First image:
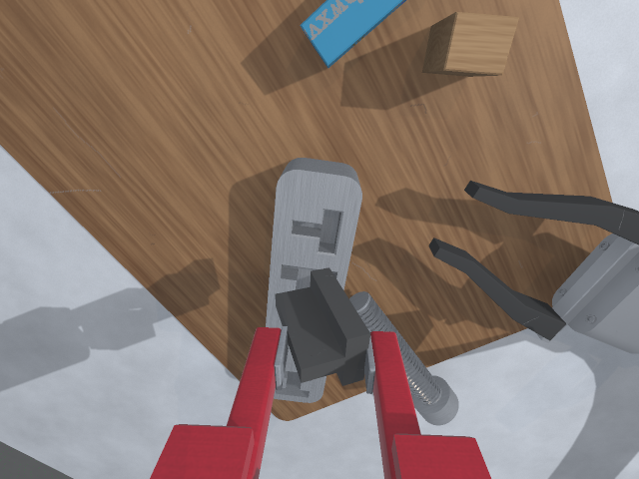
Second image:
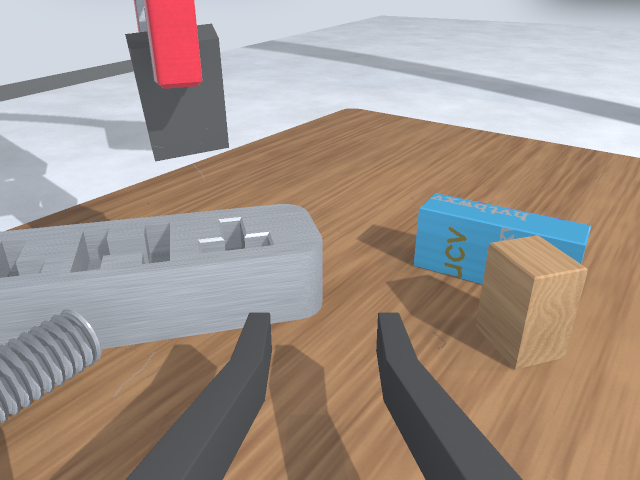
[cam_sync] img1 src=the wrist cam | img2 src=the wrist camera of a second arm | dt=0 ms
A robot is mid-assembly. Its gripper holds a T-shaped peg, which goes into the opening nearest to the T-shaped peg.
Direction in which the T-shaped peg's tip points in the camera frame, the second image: [-0.06, 0.66, 0.75]
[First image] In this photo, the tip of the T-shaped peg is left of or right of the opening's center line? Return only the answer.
Left
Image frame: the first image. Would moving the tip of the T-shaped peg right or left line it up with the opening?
Right
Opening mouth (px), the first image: (314, 231)
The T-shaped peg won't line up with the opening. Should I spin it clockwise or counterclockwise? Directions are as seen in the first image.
Spin it 7° clockwise.
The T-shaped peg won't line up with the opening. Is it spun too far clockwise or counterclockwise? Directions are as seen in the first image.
It's spun 7° too far counterclockwise.
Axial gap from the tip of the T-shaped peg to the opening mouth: 40.0 mm
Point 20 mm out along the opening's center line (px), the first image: (313, 248)
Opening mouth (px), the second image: (233, 232)
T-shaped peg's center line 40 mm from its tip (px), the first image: (335, 366)
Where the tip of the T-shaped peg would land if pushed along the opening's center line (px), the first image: (308, 252)
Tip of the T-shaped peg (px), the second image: (185, 132)
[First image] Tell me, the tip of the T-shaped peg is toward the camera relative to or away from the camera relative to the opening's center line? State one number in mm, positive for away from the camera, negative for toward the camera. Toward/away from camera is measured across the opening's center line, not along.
13.5
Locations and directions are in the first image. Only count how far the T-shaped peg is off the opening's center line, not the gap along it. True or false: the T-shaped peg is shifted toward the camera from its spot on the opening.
False
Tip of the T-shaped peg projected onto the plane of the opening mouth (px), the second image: (197, 234)
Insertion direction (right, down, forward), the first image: [0.04, -0.44, 0.90]
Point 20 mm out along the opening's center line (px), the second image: (229, 184)
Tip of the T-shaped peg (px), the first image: (302, 294)
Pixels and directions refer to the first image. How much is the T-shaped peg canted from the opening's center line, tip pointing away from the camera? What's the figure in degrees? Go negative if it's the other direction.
-3
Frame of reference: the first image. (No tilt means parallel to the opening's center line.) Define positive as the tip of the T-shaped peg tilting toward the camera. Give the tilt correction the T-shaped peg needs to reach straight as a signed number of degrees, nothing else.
-3
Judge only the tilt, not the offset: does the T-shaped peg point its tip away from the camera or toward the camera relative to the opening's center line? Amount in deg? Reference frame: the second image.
Away, 22°
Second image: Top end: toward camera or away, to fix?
away
